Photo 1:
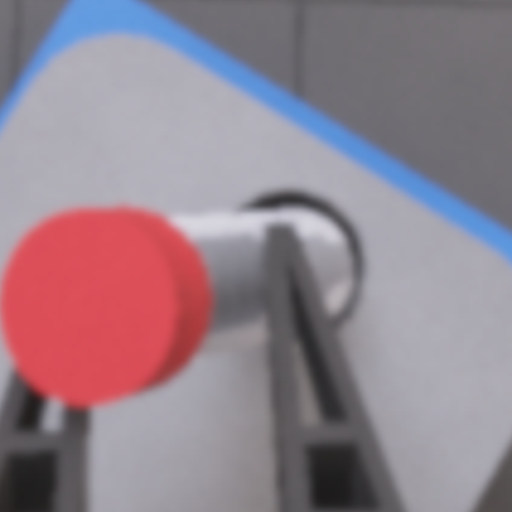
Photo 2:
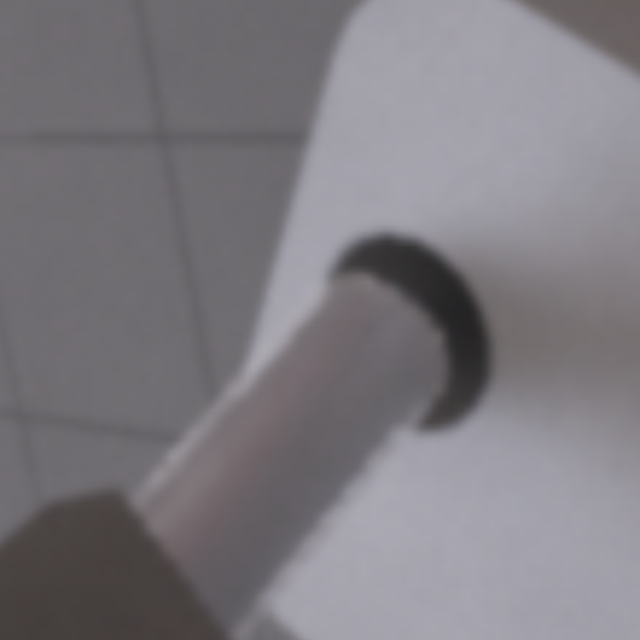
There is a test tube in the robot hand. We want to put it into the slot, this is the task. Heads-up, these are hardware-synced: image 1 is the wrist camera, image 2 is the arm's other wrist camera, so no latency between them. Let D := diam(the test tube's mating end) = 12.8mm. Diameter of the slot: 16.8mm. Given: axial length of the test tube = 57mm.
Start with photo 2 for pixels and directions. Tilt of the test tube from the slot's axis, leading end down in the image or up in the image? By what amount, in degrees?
Up, 20 degrees
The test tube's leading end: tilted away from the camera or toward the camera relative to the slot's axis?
Toward
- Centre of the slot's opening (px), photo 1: [289, 267]
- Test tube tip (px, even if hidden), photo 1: [298, 269]
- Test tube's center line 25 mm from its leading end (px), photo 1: [222, 282]
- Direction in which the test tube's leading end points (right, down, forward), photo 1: [0.34, 0.13, 0.93]
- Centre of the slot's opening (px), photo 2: [403, 334]
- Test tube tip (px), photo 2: [384, 332]
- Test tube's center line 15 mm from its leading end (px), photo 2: [281, 456]
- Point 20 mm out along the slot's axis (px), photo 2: [234, 418]
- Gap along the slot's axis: 2 mm
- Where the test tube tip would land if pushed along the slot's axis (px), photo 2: [401, 324]
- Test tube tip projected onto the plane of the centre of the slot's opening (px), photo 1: [297, 268]
